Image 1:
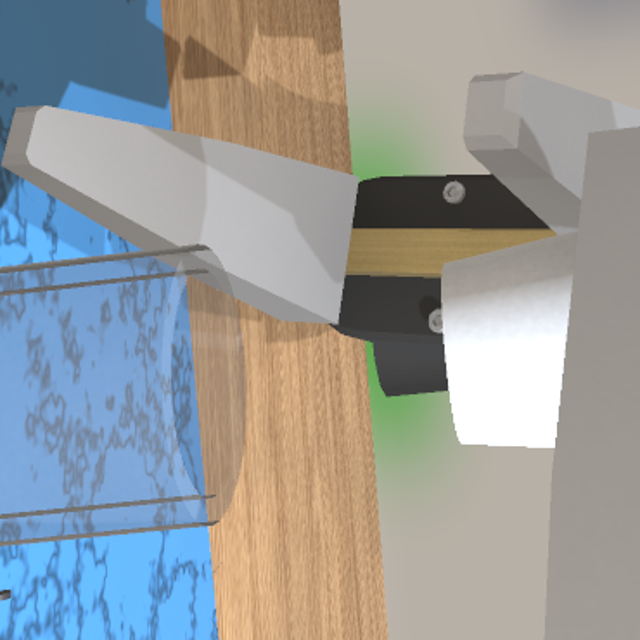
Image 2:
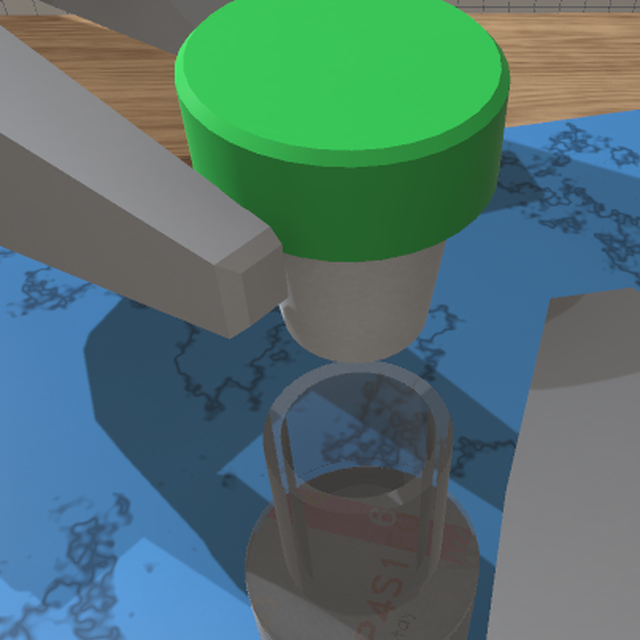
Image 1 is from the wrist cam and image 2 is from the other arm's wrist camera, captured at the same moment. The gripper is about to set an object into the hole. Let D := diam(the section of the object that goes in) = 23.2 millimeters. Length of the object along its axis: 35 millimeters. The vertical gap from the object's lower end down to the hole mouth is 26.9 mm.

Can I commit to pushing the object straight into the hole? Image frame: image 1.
Yes. It's lined up and straight, so push it straight in.
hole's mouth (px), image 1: [208, 380]
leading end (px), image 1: [453, 351]
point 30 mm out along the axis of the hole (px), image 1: [482, 350]
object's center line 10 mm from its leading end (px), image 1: [546, 342]
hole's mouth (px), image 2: [359, 431]
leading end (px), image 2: [356, 308]
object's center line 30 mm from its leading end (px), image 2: [347, 103]
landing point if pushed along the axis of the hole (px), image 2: [360, 430]
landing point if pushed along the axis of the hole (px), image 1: [207, 377]
